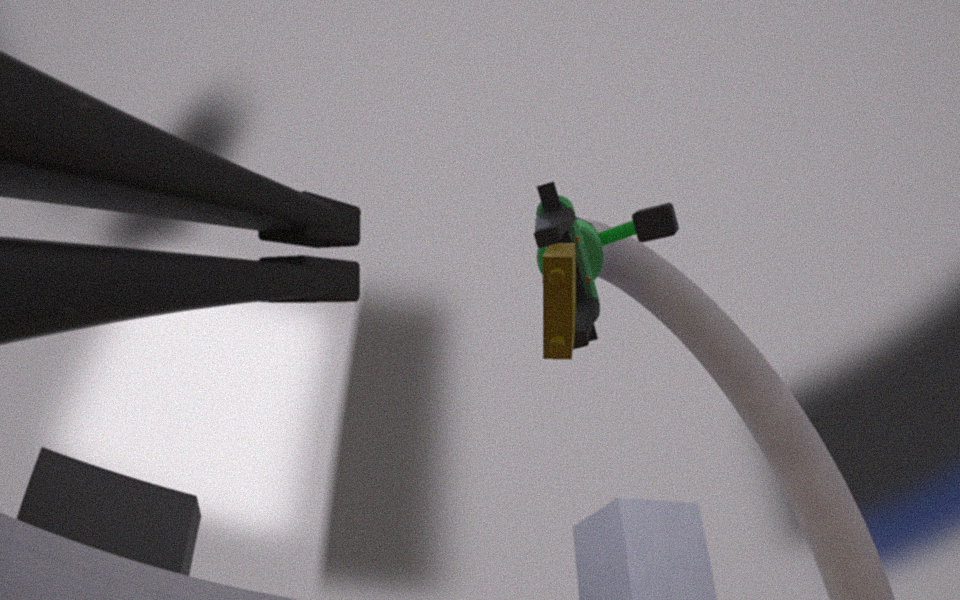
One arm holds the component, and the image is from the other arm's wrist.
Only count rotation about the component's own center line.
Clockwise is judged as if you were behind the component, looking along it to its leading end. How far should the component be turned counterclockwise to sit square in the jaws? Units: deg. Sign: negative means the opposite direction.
-15
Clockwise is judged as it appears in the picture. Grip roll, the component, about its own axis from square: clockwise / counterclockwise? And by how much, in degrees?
Clockwise, 15°
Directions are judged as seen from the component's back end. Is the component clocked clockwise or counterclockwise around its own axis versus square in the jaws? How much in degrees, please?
Counterclockwise, 15°
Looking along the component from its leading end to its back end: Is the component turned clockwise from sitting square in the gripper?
Yes
